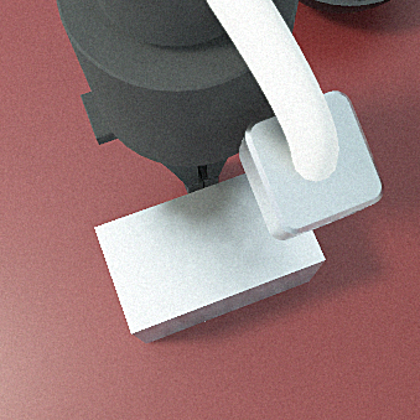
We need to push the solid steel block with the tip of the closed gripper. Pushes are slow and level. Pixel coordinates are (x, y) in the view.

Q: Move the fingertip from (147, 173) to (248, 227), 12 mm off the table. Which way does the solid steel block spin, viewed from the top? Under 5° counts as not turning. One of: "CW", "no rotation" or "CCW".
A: CW
